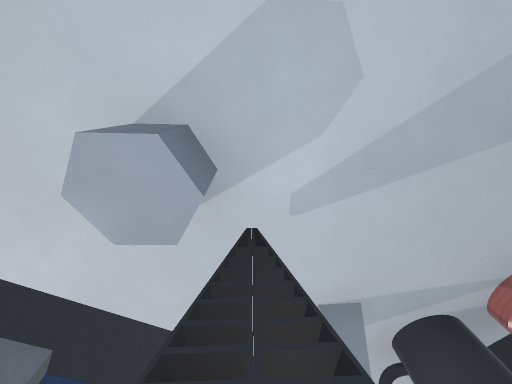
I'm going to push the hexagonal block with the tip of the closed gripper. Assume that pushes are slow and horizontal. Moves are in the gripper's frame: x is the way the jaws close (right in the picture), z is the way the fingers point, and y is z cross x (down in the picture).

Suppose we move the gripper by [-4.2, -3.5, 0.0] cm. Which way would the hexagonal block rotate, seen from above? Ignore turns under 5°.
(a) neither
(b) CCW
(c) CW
a
